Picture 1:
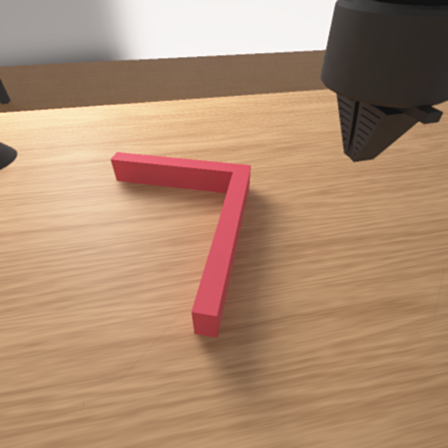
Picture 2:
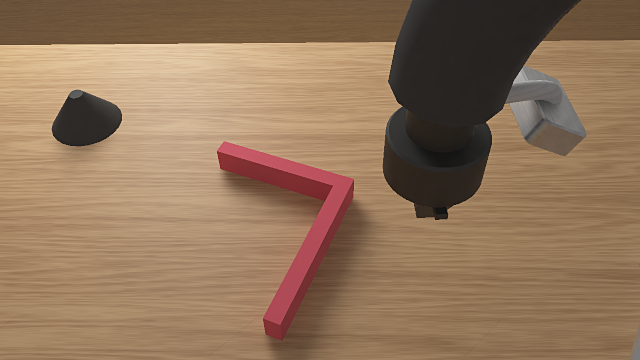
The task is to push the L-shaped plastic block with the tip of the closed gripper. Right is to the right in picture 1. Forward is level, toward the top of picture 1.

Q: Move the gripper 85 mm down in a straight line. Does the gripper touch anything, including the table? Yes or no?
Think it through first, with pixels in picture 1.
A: Path of the gripper's tip: (358, 156) to (329, 239)
Height above the table: 76 mm to -9 mm
After 76 mm, a finger hits the table at (340, 232).
Answer: Yes
